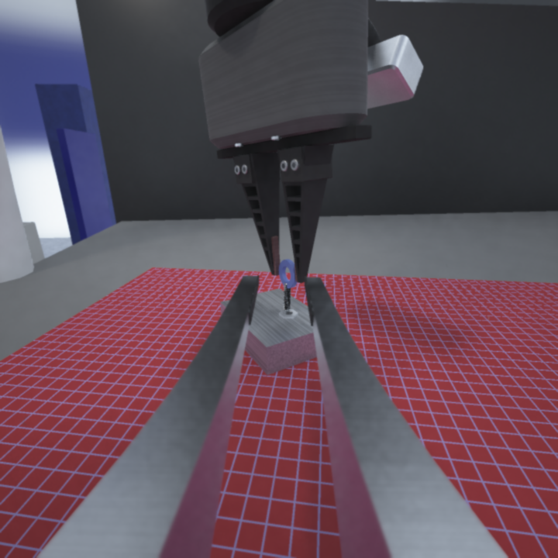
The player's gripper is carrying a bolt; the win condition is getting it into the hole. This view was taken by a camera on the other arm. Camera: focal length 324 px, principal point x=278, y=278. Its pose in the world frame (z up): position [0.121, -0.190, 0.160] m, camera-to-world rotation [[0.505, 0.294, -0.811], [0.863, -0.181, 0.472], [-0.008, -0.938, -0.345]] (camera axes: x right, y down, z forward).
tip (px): x=286, y=309
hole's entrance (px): x=288, y=312
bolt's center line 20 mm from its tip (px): x=287, y=282
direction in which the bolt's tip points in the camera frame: [-0.02, 0.93, 0.36]
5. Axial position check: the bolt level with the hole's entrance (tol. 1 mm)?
yes
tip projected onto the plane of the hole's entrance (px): x=286, y=310
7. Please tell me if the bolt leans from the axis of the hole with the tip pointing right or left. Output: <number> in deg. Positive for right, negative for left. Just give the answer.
-2
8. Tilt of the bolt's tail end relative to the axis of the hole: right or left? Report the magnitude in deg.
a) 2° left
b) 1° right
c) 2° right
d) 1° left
c
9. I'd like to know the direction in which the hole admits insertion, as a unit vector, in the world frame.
[0.00, 0.00, -1.00]
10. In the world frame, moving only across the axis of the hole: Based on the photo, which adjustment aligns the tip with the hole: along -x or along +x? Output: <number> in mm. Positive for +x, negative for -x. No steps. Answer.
4.2
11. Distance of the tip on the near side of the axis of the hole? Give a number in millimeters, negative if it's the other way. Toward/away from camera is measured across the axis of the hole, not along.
-4.2
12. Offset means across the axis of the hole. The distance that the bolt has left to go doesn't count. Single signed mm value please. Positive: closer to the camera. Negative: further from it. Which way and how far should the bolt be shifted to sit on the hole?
4.2
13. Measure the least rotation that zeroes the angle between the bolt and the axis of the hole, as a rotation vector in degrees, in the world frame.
[1, -2, 0]
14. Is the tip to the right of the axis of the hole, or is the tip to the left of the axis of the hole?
left
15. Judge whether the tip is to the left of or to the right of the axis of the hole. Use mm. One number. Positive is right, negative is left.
-1.2
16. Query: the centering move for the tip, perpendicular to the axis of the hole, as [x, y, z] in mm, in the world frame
[4.2, -1.2, 0.0]
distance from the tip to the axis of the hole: 4.4 mm
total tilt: 2°
